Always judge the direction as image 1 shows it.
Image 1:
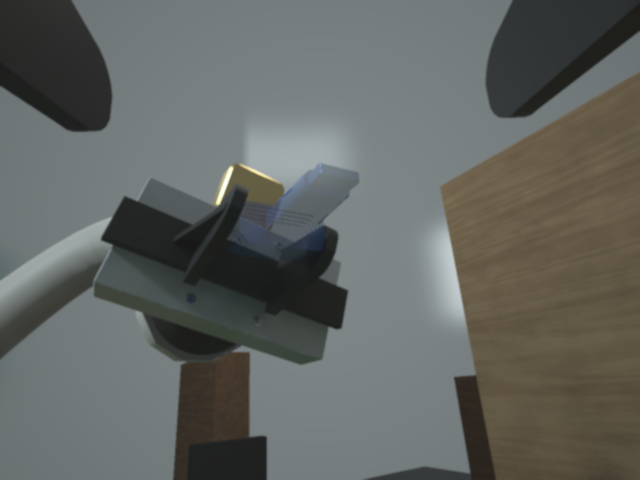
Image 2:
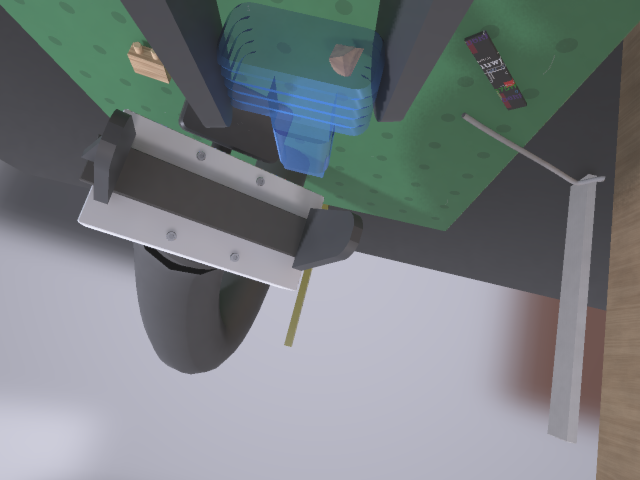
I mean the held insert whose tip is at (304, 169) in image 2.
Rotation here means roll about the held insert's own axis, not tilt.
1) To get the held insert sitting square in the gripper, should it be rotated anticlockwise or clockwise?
clockwise
